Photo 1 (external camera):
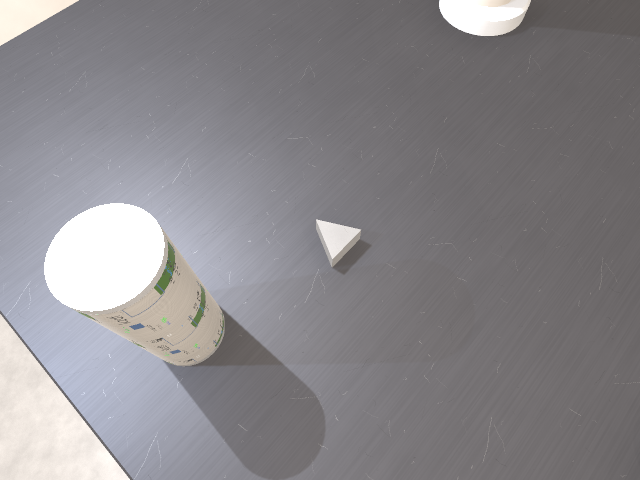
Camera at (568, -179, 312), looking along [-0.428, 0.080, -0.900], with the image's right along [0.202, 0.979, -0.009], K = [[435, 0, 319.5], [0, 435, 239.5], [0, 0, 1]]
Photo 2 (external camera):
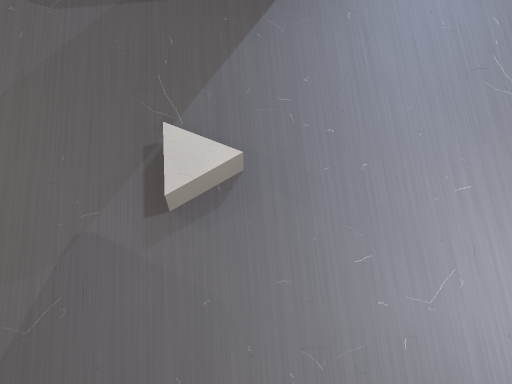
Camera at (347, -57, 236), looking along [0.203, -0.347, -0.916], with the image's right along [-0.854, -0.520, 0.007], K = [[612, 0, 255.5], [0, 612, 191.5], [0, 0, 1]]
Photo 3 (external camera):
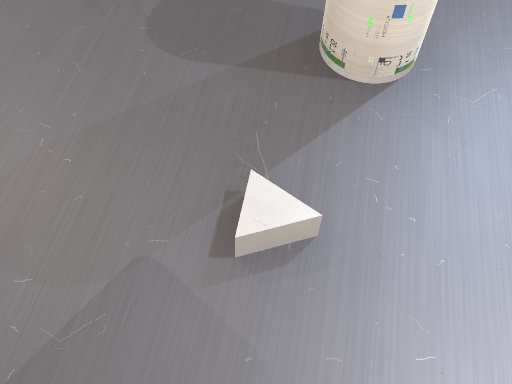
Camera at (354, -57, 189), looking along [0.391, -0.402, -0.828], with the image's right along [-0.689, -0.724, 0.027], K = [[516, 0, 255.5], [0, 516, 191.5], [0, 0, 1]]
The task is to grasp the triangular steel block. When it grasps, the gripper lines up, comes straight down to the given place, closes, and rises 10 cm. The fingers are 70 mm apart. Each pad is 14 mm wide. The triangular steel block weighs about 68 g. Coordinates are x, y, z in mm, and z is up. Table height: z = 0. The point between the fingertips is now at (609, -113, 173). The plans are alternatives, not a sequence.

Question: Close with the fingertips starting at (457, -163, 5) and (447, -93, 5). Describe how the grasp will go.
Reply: The fingers miss it, and close on air.

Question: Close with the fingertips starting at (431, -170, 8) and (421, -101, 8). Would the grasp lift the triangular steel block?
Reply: Yes.

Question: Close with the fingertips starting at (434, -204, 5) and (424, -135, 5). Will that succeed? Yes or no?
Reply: No

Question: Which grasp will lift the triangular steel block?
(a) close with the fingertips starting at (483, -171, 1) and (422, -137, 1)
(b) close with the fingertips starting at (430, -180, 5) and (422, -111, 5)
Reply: (b)

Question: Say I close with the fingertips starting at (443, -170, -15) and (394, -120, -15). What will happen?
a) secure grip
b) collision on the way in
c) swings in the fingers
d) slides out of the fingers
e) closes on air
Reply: b
